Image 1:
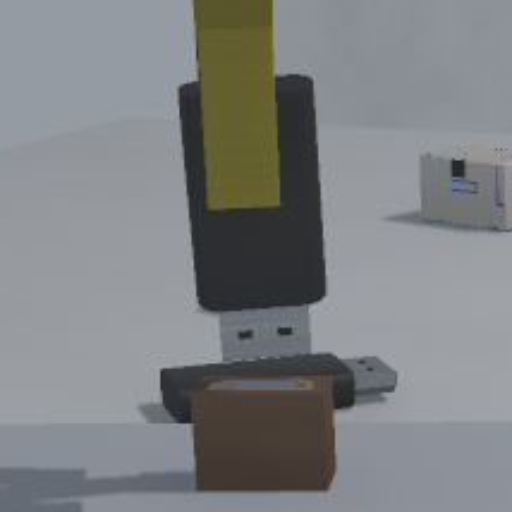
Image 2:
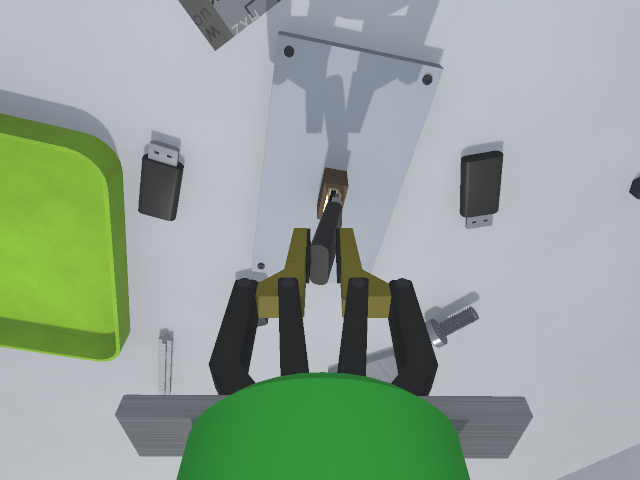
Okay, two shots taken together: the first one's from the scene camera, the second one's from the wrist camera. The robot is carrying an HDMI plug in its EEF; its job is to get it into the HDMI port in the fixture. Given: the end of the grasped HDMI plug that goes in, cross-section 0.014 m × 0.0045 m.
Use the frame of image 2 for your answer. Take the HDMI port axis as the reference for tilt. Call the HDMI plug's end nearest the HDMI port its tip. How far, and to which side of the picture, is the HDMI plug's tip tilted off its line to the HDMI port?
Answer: 11° to the right
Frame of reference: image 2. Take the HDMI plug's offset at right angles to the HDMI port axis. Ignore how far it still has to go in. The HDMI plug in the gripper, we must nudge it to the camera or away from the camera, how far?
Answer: To the camera, 1.2 mm.
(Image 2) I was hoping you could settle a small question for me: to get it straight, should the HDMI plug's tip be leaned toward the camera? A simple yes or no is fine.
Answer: Yes
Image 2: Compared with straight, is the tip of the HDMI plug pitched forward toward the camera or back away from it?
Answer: The tip is pitched back away from the camera.
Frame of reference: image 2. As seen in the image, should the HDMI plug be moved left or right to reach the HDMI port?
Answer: Left
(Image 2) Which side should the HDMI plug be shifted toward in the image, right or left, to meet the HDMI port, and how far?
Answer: Left, 2.2 mm
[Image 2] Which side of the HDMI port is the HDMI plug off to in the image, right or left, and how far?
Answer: Right, 2.2 mm
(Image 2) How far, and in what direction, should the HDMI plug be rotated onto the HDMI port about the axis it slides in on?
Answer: 11 degrees clockwise
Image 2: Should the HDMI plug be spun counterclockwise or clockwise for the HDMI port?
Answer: Clockwise
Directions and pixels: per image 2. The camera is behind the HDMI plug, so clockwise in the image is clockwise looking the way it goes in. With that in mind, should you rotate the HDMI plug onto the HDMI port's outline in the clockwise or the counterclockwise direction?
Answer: Rotate it in the clockwise direction.
